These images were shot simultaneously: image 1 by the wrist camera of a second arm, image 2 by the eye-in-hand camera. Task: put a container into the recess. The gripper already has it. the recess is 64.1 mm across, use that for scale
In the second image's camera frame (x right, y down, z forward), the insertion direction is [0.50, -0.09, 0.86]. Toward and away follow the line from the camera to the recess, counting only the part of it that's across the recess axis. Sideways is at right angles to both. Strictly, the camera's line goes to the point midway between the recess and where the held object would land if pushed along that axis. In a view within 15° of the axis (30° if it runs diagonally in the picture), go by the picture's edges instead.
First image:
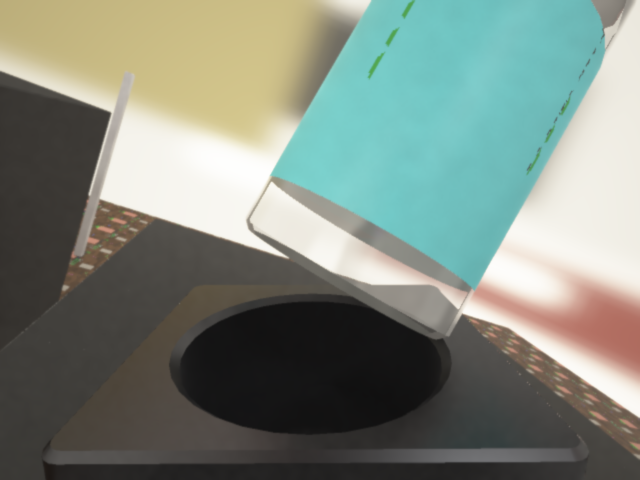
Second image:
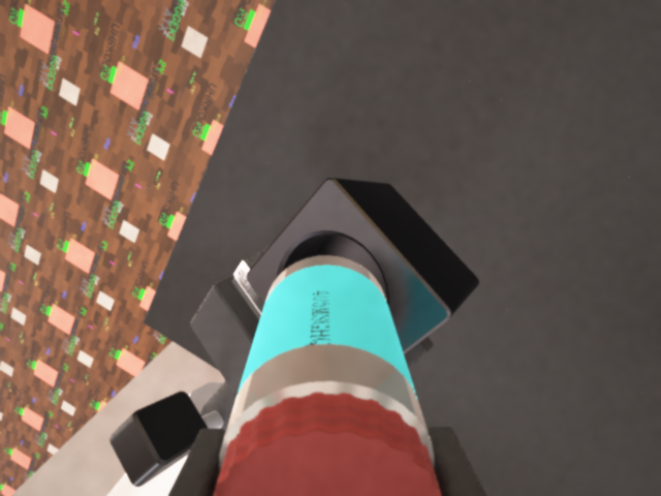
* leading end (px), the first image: (340, 280)
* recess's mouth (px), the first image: (311, 339)
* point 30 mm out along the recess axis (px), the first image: (310, 224)
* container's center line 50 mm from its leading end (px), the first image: (435, 113)
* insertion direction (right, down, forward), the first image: [0.00, 0.98, 0.19]
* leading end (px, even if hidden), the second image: (326, 309)
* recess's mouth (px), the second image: (327, 295)
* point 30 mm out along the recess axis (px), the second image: (295, 308)
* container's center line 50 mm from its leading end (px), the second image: (326, 377)
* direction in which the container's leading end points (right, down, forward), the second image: [0.00, -0.32, 0.95]
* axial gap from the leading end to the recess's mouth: 14.8 mm
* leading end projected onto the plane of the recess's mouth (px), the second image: (340, 302)
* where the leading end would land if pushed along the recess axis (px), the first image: (339, 334)
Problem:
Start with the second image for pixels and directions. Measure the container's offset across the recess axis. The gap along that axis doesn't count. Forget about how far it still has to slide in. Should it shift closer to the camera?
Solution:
No
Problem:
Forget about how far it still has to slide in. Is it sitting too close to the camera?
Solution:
Yes
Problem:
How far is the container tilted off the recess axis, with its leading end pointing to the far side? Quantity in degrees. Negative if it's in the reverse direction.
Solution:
21.1
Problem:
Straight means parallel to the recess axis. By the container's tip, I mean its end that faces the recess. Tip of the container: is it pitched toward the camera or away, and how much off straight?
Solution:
Away, 21.1°
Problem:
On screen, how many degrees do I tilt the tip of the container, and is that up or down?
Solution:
25.3°, down
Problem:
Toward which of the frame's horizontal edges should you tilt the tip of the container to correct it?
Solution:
Toward the bottom edge
